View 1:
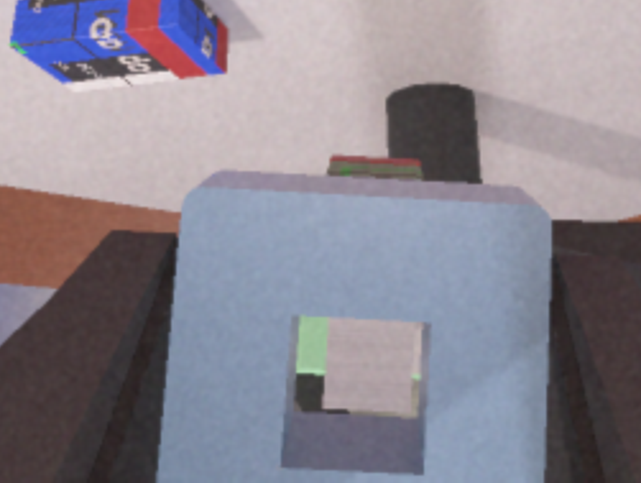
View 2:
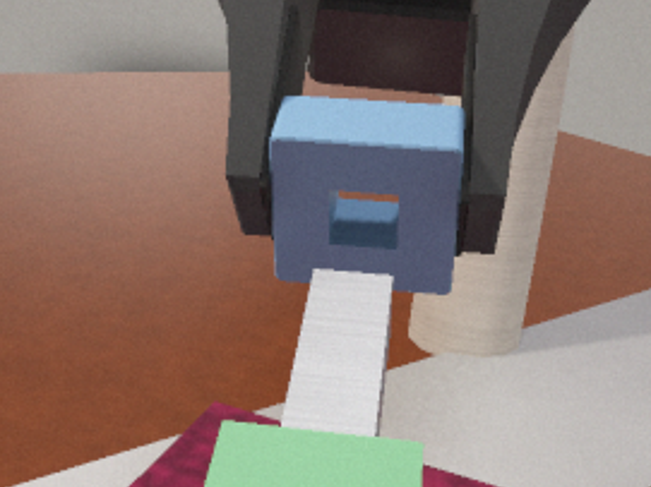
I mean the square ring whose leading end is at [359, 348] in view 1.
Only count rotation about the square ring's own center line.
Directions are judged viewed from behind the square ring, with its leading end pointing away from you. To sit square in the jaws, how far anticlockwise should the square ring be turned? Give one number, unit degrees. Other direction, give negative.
0
